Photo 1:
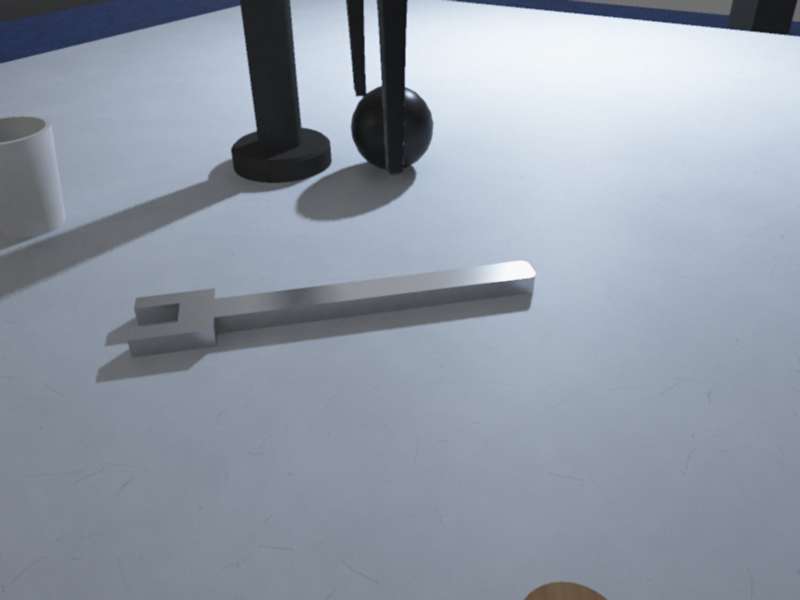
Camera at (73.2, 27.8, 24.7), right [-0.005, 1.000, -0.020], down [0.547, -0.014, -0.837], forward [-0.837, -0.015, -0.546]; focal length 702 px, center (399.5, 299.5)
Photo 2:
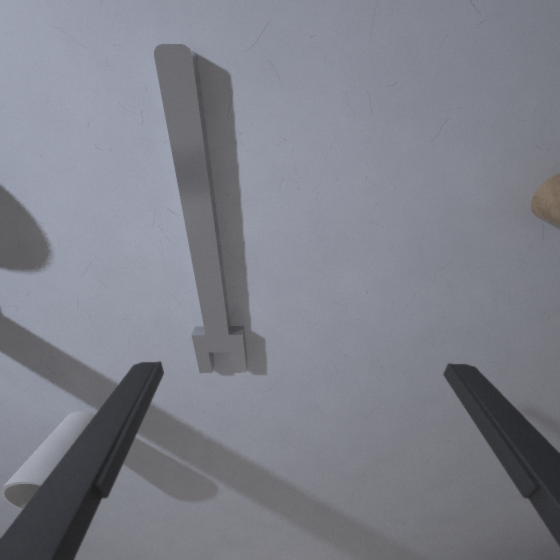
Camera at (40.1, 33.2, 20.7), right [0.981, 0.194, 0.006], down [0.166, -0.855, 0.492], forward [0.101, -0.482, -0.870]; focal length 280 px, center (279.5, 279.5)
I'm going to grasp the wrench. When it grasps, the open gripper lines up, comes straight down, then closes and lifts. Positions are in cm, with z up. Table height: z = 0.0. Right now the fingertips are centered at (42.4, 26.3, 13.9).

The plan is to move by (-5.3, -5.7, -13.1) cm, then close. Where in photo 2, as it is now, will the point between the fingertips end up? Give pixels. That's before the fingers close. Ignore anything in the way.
(213, 286)

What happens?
It's held firmly, and lifts cleanly.
